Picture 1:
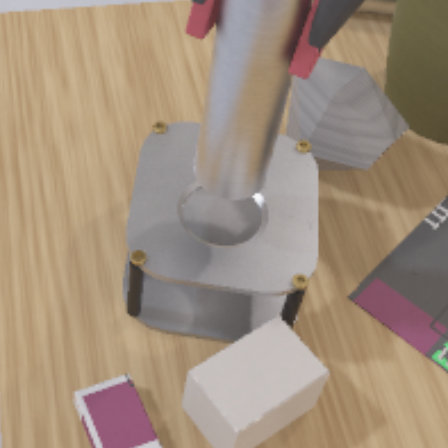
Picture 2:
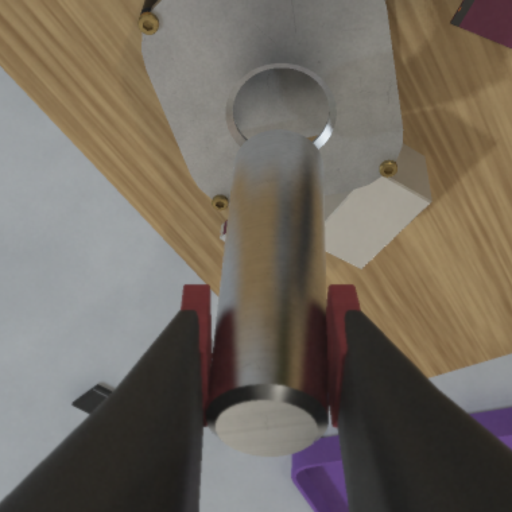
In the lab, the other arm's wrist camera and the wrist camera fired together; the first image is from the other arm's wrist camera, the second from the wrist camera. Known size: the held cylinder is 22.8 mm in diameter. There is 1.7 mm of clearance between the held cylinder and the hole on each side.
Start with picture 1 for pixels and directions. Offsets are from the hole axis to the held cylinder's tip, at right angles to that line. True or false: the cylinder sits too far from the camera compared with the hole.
False
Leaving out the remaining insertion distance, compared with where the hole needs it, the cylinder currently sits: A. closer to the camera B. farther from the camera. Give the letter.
A
